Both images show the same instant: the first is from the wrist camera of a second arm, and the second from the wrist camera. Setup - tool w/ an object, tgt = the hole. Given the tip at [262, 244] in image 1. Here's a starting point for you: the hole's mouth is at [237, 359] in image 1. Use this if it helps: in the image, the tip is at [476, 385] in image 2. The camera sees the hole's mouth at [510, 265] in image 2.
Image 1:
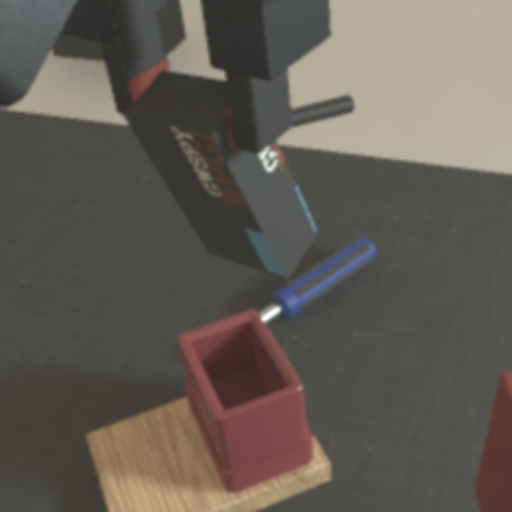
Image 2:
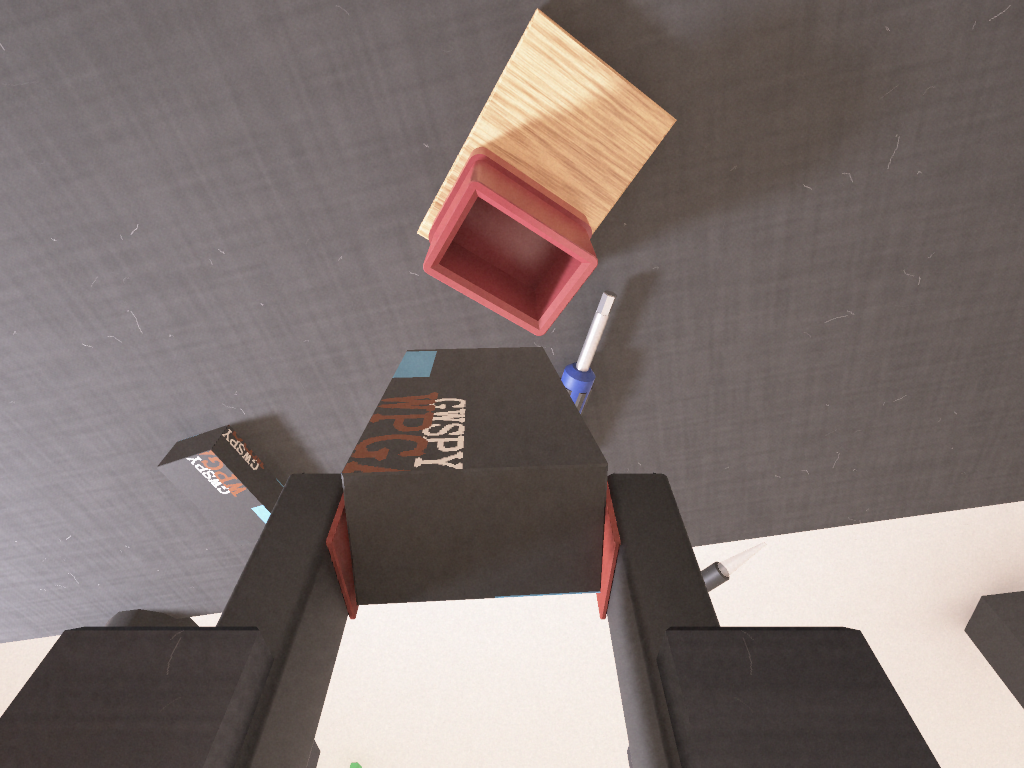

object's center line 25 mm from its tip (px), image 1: [239, 200]
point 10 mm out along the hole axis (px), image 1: [234, 342]
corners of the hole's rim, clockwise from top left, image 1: [189, 338], [249, 317], [288, 383], [223, 407]
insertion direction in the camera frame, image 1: [0.10, 0.79, 0.61]
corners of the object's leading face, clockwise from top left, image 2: [407, 349], [542, 346], [541, 420], [412, 424]
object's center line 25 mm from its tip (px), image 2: [477, 418]
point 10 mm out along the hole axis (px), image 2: [510, 276]
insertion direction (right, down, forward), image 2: [0.00, -0.57, 0.82]
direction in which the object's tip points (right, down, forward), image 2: [-0.06, -0.30, 0.95]
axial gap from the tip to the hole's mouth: 53.3 mm
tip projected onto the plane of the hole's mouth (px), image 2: [483, 301]
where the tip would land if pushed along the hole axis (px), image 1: [275, 347]
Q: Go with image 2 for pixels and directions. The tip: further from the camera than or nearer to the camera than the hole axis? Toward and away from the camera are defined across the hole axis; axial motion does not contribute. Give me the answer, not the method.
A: further
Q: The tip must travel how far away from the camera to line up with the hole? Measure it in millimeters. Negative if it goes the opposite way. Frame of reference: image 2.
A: -14.2
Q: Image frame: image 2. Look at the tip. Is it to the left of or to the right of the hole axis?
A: left
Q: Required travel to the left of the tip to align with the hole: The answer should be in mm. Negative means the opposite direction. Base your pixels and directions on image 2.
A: -8.8
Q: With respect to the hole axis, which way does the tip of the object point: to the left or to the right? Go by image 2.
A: left
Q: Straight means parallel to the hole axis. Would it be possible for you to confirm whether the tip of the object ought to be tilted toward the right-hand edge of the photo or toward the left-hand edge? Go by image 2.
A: It ought to be tilted toward the right-hand edge.
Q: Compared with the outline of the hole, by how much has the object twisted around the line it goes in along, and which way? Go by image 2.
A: Anticlockwise, 32.4°.
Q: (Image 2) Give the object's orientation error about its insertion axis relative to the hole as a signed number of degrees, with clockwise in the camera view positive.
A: -32.4°
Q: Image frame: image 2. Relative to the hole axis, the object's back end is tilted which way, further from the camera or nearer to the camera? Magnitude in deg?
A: nearer, 17.7°
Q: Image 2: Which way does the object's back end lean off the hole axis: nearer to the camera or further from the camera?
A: nearer
